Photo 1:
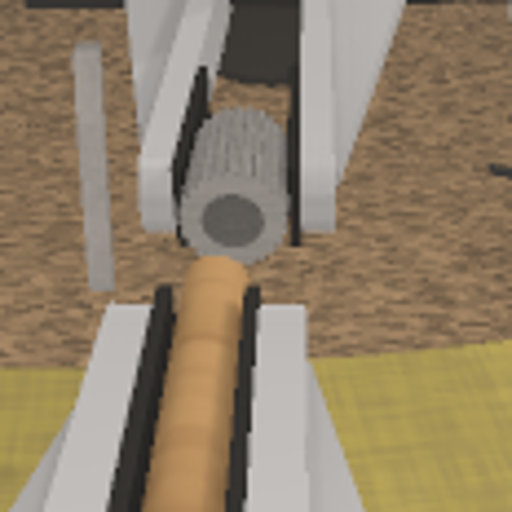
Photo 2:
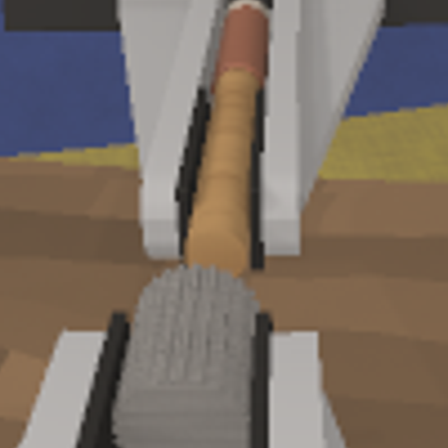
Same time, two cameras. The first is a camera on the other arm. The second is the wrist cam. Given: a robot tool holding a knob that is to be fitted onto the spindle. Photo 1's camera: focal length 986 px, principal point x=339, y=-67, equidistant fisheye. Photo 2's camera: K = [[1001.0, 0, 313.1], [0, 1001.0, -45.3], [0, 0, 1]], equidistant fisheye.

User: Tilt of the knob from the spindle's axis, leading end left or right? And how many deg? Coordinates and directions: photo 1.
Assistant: 0°
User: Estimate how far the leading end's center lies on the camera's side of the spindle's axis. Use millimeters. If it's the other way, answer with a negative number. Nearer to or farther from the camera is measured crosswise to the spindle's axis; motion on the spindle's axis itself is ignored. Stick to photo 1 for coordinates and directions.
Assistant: 1
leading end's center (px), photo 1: x=232, y=221
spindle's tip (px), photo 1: x=217, y=282
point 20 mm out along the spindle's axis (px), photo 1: x=228, y=200
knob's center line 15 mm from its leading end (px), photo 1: x=239, y=168
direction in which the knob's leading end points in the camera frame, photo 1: [0.03, 0.26, -0.97]
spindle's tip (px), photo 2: x=215, y=256
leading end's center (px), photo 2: x=199, y=314
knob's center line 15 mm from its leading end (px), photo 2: x=188, y=395
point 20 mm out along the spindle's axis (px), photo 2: x=204, y=348
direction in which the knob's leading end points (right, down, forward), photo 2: [-0.02, -0.25, 0.97]
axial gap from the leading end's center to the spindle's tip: 14 mm
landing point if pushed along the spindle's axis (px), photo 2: x=208, y=254
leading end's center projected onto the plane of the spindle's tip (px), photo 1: x=225, y=280
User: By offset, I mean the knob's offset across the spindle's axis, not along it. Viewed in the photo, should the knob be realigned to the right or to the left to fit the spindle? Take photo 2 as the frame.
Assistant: Right
